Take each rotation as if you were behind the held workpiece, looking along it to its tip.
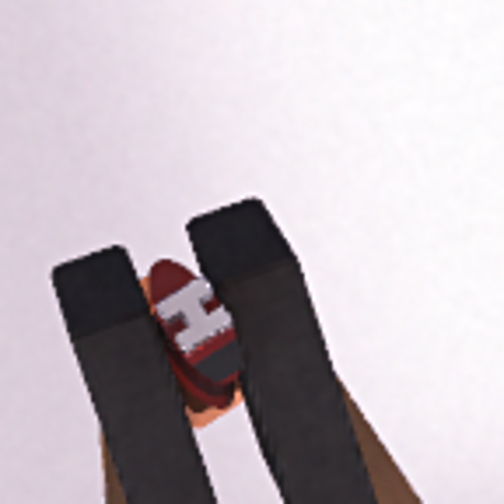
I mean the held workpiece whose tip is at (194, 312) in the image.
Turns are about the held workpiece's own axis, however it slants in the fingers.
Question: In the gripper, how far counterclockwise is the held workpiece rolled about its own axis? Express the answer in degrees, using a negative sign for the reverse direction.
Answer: -13
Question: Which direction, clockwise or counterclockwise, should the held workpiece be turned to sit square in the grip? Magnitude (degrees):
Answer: 13 deg counterclockwise
